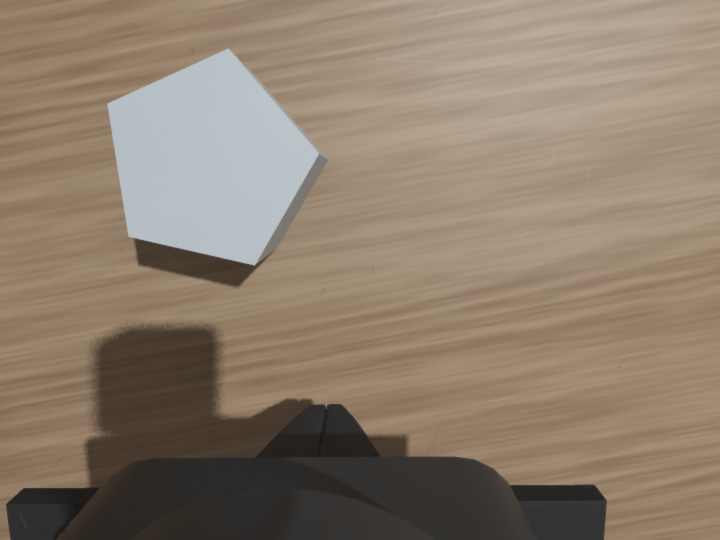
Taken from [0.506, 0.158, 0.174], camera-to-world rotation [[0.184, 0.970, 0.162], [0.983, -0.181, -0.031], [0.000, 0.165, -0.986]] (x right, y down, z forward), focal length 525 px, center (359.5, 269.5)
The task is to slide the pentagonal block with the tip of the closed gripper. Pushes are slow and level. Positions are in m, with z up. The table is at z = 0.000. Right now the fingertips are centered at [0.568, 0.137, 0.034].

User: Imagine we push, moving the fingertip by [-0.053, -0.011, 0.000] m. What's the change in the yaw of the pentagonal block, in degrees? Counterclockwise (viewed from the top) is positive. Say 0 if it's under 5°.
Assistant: 0
